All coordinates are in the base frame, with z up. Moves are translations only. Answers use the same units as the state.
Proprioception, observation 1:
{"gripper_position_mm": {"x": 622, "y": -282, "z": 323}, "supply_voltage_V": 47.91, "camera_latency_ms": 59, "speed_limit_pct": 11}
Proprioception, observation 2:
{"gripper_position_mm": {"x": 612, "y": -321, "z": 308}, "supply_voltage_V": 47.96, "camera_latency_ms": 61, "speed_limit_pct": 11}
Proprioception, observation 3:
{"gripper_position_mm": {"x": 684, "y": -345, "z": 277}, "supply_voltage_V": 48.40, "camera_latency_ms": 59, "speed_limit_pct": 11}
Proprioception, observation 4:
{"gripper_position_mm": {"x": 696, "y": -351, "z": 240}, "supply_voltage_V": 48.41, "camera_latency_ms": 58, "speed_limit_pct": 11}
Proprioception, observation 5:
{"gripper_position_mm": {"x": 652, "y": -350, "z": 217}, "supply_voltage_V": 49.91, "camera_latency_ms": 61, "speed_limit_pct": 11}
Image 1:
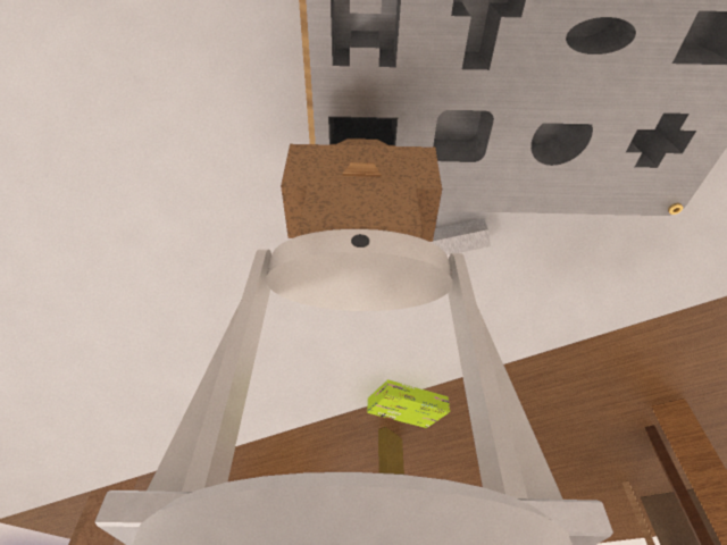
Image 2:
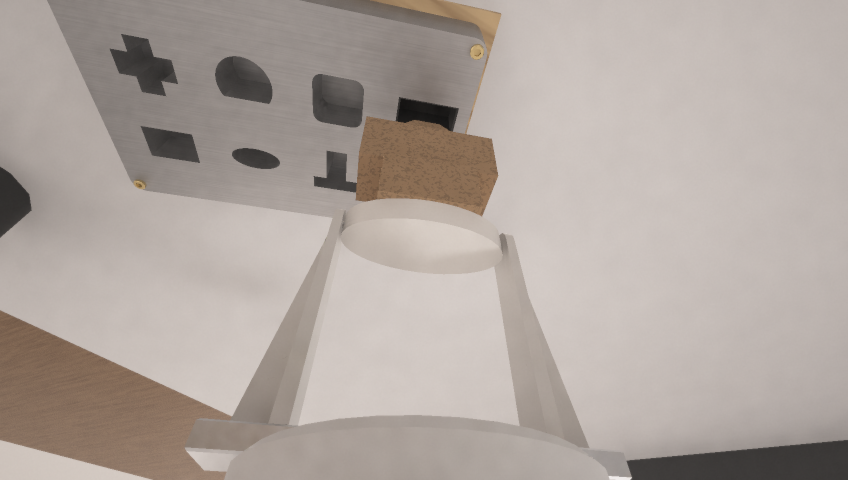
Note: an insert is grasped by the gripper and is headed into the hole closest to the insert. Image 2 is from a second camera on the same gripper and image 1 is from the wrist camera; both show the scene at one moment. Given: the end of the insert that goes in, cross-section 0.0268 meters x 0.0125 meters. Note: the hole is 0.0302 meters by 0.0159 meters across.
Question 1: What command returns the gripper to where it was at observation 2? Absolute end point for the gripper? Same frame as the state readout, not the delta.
{"x": 612, "y": -321, "z": 308}
